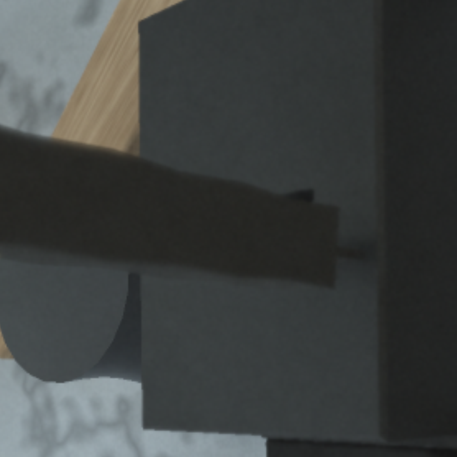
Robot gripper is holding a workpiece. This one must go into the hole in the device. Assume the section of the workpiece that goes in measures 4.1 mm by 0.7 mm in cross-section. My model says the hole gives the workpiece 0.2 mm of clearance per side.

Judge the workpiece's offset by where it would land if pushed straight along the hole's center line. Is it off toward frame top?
No
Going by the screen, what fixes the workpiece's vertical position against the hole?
Bring it higher
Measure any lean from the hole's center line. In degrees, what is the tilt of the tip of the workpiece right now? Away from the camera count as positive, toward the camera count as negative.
+2.2°
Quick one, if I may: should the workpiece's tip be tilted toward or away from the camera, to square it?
Toward
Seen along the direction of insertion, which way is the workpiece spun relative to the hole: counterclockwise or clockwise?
It's spun clockwise.
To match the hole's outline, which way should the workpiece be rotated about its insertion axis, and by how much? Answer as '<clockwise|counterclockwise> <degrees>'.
counterclockwise 4.5
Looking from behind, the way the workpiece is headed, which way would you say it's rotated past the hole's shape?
Clockwise.
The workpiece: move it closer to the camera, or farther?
Farther
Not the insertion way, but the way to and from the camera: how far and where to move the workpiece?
6.3 mm farther from the camera
